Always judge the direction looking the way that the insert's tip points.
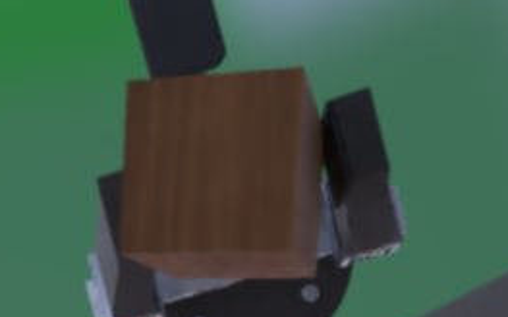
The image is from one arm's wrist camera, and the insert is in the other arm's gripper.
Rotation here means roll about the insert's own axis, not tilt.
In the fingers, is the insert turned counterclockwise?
Yes

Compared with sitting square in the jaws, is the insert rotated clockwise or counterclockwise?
Counterclockwise
